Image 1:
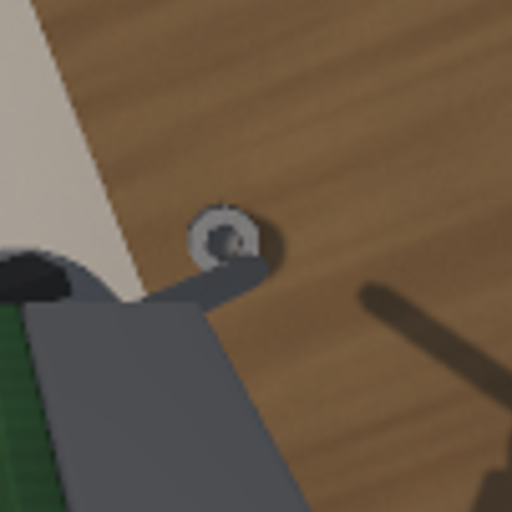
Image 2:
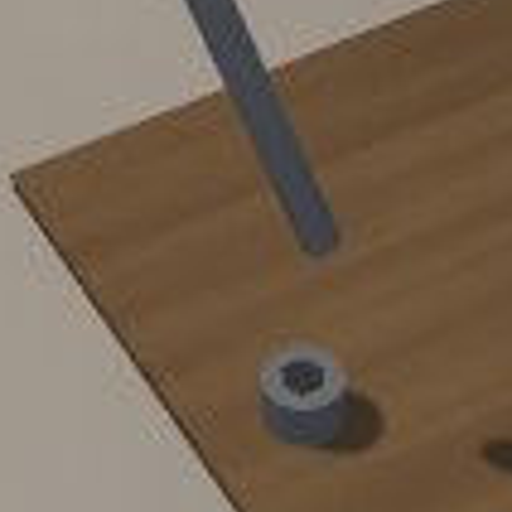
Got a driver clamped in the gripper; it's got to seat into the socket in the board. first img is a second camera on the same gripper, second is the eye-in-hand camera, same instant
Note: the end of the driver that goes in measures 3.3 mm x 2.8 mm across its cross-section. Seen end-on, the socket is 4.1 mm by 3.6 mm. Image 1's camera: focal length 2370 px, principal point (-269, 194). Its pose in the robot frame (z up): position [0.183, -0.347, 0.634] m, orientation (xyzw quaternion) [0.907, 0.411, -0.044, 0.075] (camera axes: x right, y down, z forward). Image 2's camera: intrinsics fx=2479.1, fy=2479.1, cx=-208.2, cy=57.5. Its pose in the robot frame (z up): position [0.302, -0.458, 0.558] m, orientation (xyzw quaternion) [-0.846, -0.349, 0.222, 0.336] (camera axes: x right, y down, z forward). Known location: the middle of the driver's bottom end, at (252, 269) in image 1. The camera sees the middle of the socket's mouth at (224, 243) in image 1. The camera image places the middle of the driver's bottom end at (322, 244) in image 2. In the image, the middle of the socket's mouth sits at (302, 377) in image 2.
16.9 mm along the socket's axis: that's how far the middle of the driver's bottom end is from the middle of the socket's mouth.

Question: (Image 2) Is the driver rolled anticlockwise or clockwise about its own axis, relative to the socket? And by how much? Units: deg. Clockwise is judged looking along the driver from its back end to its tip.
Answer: Unclear from this view: somewhere between 49° clockwise and 12° clockwise. I'd look again from closer, or from another side.
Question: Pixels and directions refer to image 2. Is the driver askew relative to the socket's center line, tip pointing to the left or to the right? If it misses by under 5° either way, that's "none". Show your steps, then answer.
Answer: Tip at (322, 244)
20 mm back along its center line: (244, 74)
If it were straight, that would be at (323, 61)
The difference has a component of 79.5 px to the left
At about 13.77 px/mm, that's 79.5 / 13.77 = 5.8 mm
Its back end leans asin(5.8 / 20) = 17° that way, so its tip points to the right
So: right
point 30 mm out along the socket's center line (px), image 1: (245, 284)
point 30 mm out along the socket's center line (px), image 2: (302, 125)
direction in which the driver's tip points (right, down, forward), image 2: [0.42, 0.67, 0.61]
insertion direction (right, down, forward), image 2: [0.14, 0.72, 0.68]
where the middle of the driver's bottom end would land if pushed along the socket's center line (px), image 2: (322, 379)
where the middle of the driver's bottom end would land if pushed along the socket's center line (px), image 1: (239, 247)
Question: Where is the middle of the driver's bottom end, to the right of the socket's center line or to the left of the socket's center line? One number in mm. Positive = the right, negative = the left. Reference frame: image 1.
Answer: +1.5
